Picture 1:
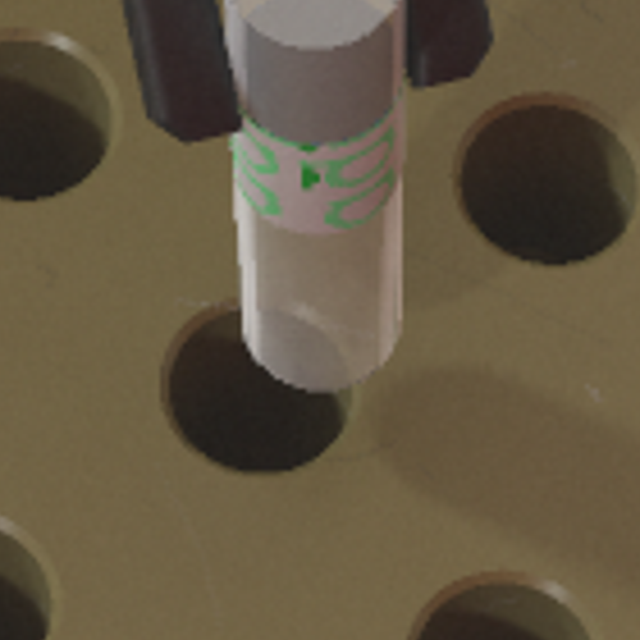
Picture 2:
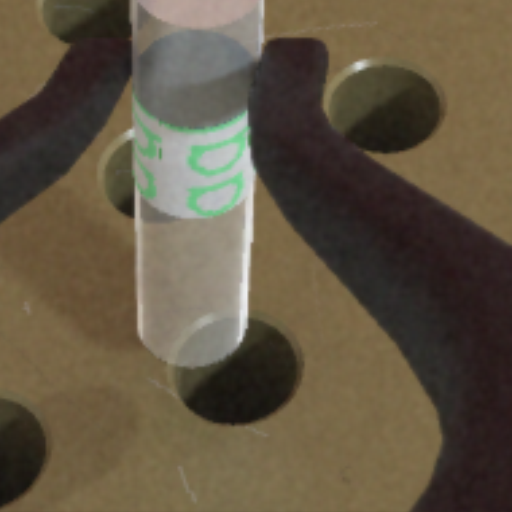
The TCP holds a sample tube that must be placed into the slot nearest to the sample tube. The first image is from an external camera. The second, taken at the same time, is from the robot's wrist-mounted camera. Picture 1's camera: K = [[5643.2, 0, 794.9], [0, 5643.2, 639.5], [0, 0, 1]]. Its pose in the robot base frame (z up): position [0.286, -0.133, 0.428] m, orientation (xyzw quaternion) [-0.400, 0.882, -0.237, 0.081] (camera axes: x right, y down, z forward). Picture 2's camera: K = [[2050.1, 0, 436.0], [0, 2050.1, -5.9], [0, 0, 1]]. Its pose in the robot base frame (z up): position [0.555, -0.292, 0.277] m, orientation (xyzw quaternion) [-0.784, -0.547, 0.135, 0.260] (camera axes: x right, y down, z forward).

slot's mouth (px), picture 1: (260, 386)
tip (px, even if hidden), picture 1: (321, 323)
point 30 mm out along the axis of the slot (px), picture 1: (284, 205)
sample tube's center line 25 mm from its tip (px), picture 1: (318, 177)
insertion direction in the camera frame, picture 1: [-0.14, 0.38, 0.91]
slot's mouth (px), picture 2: (235, 366)
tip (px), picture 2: (192, 324)
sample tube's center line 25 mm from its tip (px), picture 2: (194, 188)
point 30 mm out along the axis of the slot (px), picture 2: (219, 209)
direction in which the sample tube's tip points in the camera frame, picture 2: [-0.10, 0.66, 0.74]
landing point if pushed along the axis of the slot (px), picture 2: (197, 366)
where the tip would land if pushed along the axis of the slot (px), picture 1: (314, 372)

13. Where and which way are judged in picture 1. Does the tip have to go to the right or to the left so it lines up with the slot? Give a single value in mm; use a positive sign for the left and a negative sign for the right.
3.8

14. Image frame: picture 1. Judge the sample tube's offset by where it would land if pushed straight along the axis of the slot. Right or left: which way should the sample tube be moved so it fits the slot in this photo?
left

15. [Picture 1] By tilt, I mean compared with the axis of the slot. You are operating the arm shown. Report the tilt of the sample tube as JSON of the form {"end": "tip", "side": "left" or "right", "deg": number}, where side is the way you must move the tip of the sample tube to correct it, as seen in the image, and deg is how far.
{"end": "tip", "side": "left", "deg": 4}

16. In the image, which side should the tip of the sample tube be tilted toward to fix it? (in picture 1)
Left

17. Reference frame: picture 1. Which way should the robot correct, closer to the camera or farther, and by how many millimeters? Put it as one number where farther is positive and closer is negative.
-1.8 mm

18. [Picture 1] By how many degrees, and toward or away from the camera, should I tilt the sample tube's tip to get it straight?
2 degrees, toward the camera.

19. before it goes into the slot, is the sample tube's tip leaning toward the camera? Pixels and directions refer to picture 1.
no
